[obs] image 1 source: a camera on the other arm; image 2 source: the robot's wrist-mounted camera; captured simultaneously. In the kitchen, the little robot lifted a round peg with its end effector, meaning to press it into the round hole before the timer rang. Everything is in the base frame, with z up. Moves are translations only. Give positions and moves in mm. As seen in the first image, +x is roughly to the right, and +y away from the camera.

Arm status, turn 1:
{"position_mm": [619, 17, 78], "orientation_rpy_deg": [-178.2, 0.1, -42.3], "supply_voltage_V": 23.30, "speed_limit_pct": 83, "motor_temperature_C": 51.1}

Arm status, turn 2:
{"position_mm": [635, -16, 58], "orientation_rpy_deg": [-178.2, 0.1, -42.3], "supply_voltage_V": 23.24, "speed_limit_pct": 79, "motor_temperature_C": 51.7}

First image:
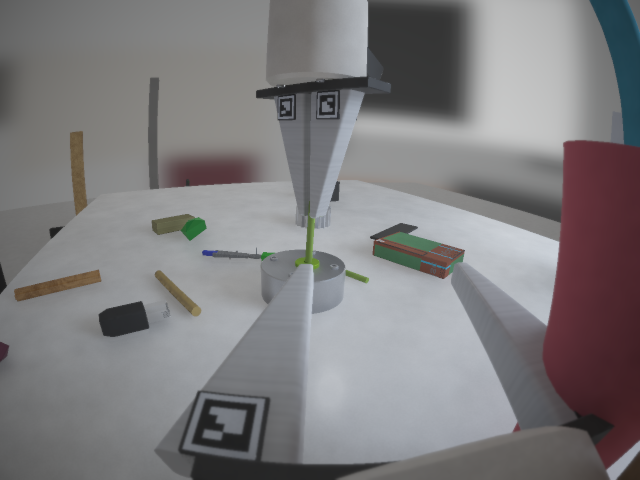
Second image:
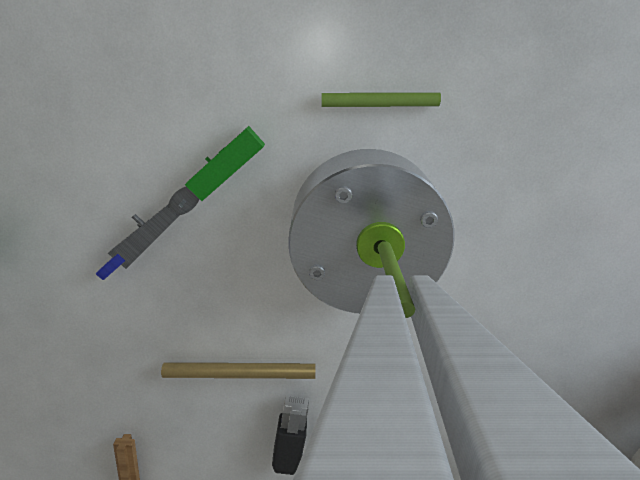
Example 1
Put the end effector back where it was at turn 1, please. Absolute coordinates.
[619, 17, 78]
